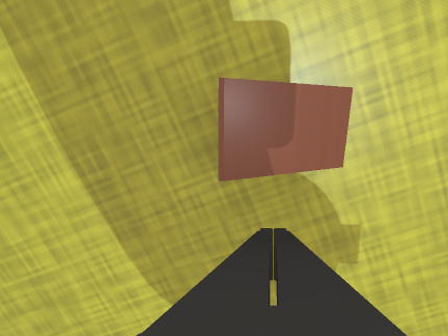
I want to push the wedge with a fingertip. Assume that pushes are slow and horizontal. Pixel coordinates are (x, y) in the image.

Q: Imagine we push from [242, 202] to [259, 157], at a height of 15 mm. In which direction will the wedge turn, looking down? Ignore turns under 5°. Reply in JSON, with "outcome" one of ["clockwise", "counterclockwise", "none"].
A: {"outcome": "none"}
